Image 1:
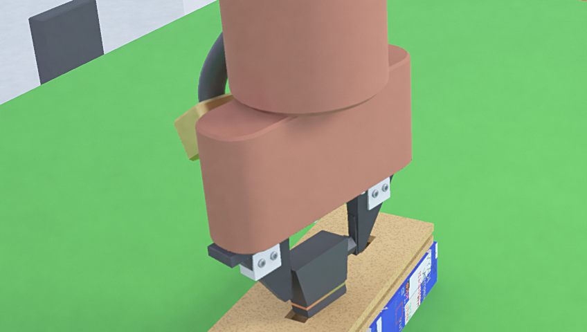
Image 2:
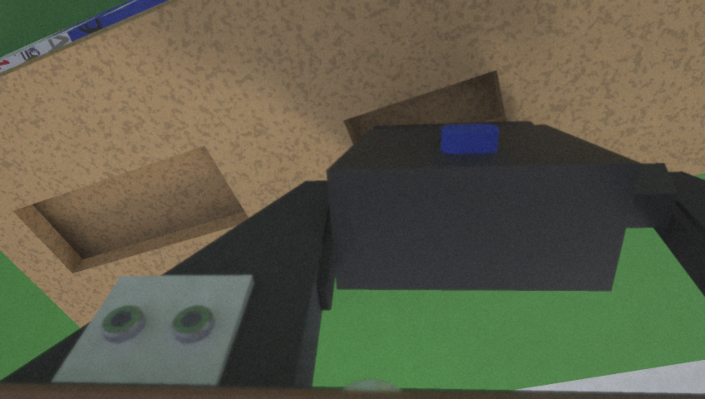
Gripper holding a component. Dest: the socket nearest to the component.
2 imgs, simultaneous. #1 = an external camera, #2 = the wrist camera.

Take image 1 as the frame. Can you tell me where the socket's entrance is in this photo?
[307, 305]
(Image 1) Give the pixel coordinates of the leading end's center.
[320, 302]
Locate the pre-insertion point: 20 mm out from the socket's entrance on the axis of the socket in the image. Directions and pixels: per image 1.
[305, 273]
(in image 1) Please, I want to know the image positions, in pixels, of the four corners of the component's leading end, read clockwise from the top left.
[294, 312], [330, 287], [345, 293], [309, 318]
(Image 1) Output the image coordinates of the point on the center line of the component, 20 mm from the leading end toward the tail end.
[313, 270]
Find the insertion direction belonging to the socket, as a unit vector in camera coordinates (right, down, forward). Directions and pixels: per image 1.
[0.05, 0.89, 0.45]
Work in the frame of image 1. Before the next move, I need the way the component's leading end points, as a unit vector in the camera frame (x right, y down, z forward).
[0.19, 0.91, 0.37]
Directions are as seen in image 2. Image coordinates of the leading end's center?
[449, 150]
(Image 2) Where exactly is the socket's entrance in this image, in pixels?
[425, 123]
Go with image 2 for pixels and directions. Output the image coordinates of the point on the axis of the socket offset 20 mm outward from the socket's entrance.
[438, 178]
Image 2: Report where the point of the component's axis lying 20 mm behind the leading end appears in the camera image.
[462, 194]
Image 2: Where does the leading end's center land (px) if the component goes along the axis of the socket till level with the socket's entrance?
[447, 146]
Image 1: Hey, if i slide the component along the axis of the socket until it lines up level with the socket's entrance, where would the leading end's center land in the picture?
[320, 305]
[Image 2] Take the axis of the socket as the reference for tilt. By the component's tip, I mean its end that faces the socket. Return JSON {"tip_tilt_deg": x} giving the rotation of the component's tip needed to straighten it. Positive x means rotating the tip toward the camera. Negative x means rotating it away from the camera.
{"tip_tilt_deg": 9}
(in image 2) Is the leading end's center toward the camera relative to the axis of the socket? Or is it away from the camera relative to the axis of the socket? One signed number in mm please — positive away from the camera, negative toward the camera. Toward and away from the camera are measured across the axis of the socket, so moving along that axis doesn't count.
6.3
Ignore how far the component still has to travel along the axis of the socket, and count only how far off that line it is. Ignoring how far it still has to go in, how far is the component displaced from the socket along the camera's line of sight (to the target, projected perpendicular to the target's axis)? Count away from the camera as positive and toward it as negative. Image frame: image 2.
+6.3 mm
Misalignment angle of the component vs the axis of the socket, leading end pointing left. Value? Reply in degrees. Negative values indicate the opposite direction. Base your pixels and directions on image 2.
0
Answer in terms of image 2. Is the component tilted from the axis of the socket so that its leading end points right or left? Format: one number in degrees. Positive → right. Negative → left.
0
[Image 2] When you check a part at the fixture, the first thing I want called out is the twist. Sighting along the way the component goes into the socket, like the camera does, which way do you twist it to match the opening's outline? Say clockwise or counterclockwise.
counterclockwise
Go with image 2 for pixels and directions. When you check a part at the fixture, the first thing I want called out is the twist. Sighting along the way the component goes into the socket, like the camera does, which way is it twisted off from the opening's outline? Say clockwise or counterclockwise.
clockwise
